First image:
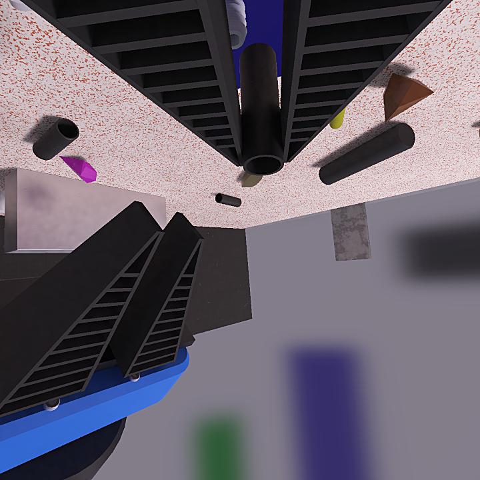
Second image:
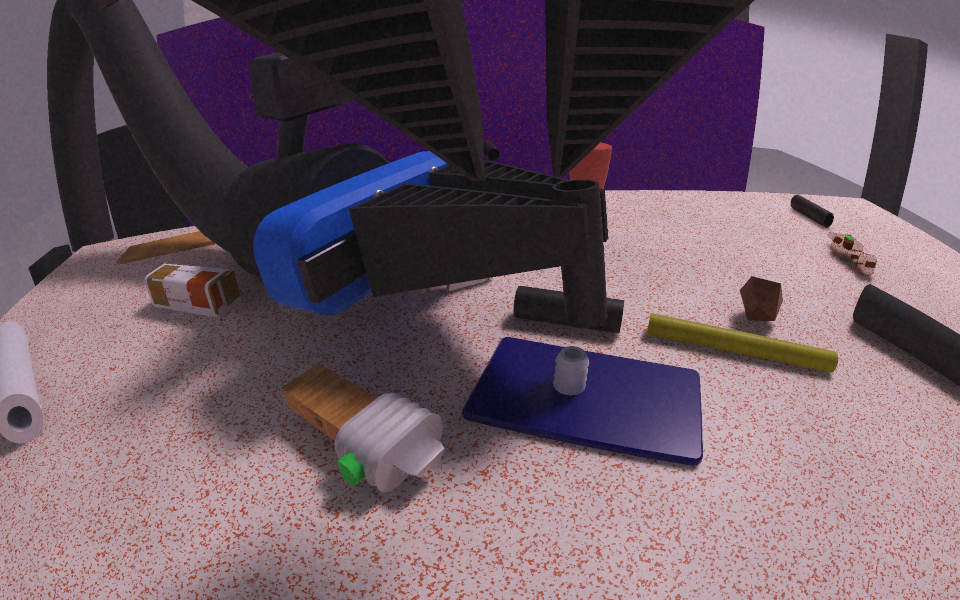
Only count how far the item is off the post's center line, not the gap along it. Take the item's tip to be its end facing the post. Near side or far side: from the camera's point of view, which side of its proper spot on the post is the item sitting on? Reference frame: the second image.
Far side
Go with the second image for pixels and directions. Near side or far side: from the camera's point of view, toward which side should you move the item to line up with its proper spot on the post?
Near side
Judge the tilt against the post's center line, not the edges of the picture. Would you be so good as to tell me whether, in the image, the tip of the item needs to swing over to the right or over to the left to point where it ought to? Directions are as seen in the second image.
It needs to swing 9° over to the left.
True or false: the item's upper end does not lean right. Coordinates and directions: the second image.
true
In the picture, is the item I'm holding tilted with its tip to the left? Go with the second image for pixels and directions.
No
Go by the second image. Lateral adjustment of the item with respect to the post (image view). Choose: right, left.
Left
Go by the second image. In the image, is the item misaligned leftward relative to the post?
No
